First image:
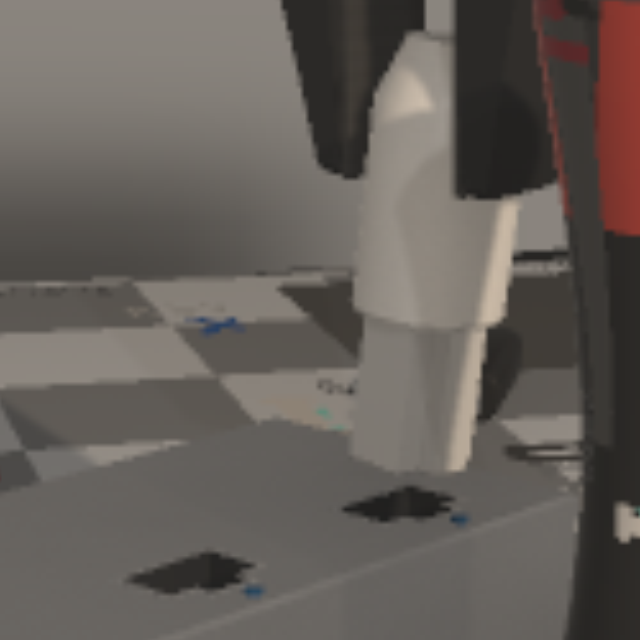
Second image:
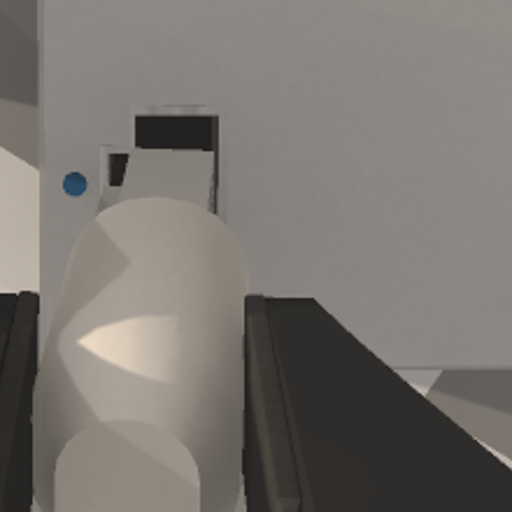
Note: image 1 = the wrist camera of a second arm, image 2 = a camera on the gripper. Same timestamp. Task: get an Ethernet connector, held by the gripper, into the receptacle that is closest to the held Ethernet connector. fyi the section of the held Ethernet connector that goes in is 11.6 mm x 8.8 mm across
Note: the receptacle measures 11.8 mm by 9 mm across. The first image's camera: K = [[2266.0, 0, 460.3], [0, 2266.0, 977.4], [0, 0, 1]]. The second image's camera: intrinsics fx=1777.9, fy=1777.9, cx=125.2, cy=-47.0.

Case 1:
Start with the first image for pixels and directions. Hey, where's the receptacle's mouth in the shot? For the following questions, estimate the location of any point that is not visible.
(398, 504)

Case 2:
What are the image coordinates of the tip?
(409, 459)

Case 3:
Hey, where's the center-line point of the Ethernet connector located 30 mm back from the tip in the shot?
(446, 161)

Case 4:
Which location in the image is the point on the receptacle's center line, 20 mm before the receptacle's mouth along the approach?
(399, 311)

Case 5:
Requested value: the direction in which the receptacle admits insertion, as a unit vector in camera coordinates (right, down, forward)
[-0.02, 0.88, 0.48]

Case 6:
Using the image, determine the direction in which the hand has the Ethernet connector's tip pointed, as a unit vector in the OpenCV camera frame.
[-0.13, 0.88, 0.47]

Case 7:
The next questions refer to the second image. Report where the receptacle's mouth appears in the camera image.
(176, 184)

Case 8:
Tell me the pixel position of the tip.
(171, 216)

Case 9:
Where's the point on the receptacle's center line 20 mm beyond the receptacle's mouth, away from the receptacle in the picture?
(181, 270)

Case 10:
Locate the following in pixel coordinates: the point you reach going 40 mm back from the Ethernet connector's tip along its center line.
(128, 490)

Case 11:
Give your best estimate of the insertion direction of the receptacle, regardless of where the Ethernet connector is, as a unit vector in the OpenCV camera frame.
[0.01, -0.18, 0.98]

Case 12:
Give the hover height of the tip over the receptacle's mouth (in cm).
0.46 cm

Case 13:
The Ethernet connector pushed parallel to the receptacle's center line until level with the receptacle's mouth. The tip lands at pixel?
(170, 198)

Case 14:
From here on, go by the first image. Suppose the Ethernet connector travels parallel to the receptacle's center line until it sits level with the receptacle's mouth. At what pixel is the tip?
(409, 502)

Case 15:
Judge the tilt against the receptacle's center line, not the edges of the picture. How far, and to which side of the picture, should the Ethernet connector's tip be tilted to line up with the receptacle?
6° to the right

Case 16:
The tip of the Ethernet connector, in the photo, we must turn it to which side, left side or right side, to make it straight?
right

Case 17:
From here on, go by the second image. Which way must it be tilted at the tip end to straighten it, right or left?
left

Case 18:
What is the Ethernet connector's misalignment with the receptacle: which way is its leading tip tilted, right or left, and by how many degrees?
Right, 4 degrees

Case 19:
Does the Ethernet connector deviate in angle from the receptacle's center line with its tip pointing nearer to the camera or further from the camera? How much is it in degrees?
nearer, 4°

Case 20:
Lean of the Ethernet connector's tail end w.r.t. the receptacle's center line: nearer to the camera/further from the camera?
further
